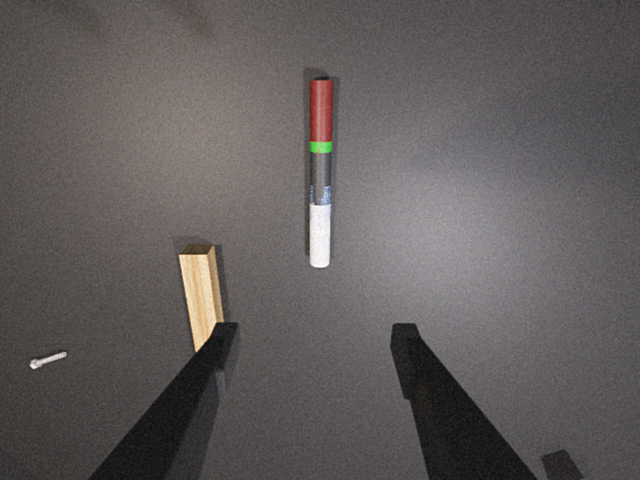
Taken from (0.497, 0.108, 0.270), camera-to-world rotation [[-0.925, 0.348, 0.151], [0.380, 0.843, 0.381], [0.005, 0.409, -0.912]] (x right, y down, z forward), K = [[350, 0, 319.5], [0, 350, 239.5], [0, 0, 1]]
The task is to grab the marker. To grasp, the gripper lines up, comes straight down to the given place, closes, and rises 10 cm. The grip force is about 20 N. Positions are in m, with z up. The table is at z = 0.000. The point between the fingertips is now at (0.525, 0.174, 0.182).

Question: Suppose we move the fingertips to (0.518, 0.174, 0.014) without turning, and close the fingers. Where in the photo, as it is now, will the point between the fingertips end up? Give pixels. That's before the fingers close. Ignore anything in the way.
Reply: (324, 184)

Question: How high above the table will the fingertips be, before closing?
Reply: 0.014 m

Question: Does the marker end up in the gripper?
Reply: No
